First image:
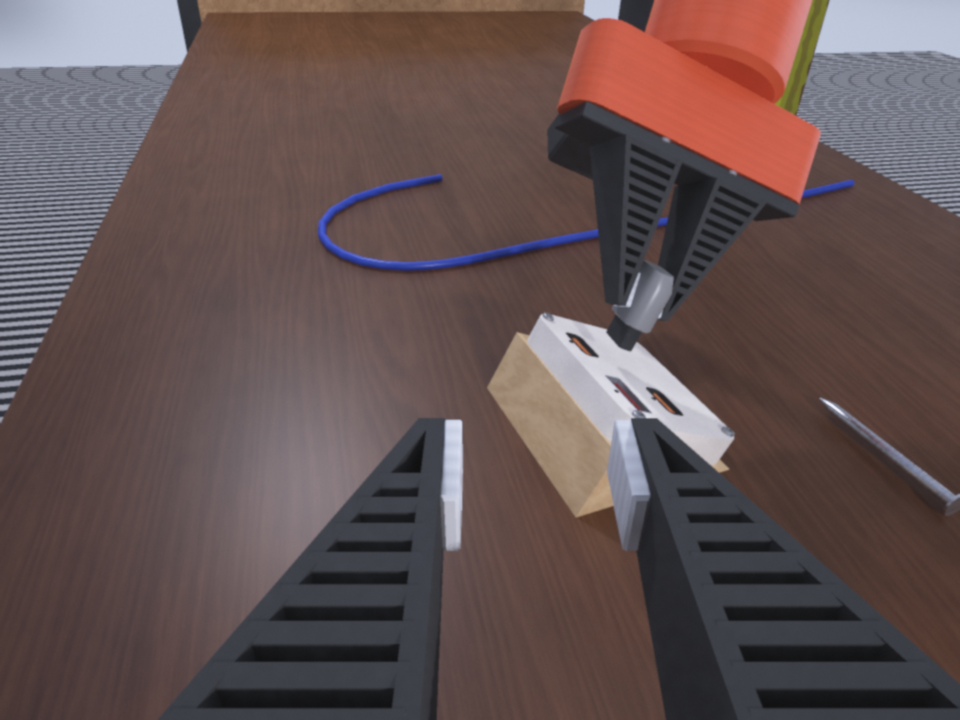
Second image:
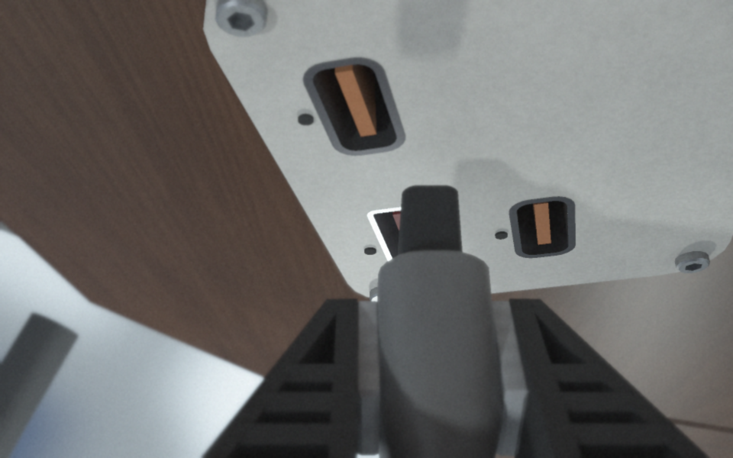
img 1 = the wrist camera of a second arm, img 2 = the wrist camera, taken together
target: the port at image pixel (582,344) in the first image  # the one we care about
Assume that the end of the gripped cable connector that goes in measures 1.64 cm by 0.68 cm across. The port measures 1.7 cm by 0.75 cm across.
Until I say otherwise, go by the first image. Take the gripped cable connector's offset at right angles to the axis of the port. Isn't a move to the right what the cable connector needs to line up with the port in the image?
No

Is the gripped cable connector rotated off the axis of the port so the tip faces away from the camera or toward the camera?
toward

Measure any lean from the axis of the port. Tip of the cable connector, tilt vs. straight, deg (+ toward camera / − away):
2°

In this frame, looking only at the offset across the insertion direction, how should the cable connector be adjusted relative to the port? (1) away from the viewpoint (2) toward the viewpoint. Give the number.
1

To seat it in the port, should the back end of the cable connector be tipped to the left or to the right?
right

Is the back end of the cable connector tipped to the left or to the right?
left

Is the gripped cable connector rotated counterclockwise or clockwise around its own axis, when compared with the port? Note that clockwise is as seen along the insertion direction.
clockwise
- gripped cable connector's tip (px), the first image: [618, 341]
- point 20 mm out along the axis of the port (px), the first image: [604, 305]
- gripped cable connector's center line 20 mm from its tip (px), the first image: [641, 300]
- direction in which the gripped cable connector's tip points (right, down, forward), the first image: [-0.40, 0.85, 0.35]
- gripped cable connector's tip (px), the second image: [426, 220]
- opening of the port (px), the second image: [356, 110]
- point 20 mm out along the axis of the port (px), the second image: [358, 255]
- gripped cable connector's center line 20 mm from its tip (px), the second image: [433, 368]
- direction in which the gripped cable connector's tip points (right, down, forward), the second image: [0.00, -0.85, 0.52]
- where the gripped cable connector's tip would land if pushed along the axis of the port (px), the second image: [422, 154]
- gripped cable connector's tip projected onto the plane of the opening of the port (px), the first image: [606, 361]

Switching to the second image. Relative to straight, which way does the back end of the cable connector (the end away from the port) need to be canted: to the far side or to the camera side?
Far side

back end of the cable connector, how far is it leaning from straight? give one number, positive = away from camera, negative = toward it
-3°

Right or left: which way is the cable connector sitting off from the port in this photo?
right
